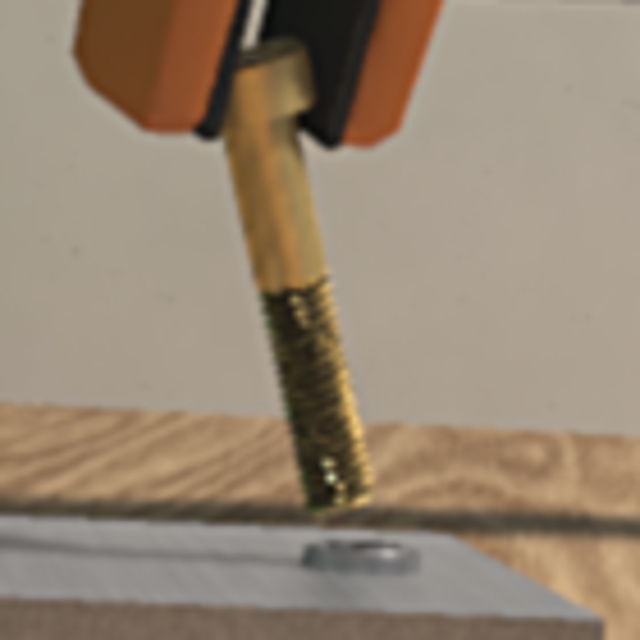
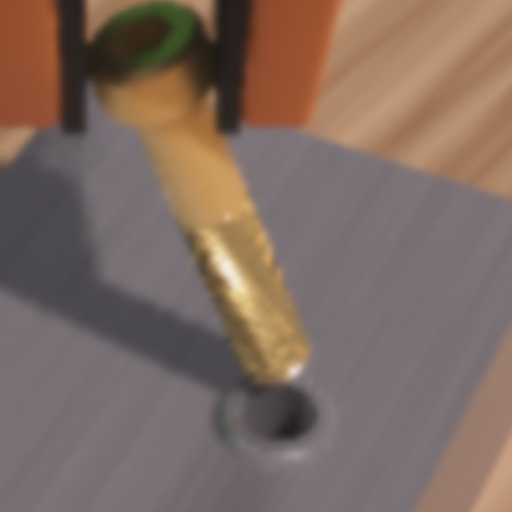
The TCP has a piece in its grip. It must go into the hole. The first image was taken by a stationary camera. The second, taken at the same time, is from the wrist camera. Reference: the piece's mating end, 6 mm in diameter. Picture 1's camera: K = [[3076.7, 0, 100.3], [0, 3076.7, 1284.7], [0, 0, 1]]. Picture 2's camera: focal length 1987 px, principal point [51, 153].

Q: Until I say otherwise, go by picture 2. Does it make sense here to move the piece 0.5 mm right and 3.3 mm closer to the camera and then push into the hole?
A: No. Tilt the piece's top 19° right, pivoting on its bottom. Then make that move, and slide it straight in.
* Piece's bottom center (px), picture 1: [340, 503]
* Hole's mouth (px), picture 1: [363, 544]
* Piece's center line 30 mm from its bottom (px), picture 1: [257, 119]
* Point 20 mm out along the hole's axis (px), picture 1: [381, 281]
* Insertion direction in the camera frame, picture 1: [-0.04, 0.95, 0.32]
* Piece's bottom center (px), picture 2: [276, 357]
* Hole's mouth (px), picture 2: [278, 411]
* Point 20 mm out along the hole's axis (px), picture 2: [292, 233]
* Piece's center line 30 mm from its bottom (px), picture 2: [160, 85]
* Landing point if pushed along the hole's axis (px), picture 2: [274, 381]
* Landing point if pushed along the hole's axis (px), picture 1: [337, 540]
